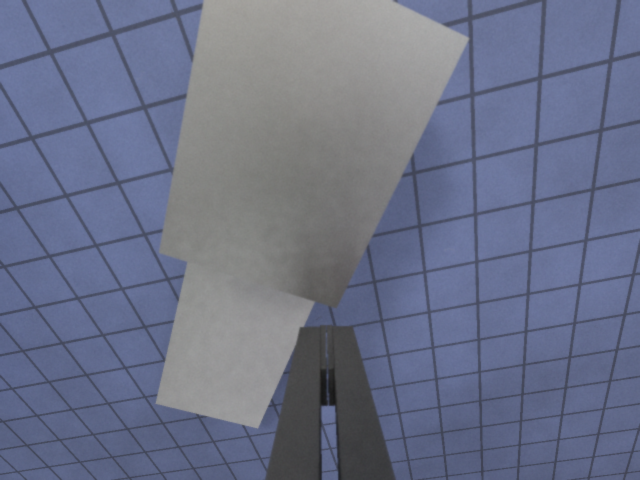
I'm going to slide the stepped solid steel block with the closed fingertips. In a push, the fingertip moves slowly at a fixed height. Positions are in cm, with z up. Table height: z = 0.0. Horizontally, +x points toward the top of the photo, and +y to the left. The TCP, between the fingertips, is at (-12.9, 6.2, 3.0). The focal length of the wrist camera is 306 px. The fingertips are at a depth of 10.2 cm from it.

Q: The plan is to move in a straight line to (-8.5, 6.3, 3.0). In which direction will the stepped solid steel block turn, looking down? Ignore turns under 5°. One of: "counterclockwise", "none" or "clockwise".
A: counterclockwise

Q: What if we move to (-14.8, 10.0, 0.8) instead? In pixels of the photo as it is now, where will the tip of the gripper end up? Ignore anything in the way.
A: (234, 341)

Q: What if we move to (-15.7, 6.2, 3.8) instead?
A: (326, 421)

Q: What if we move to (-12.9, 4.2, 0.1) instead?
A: (372, 292)
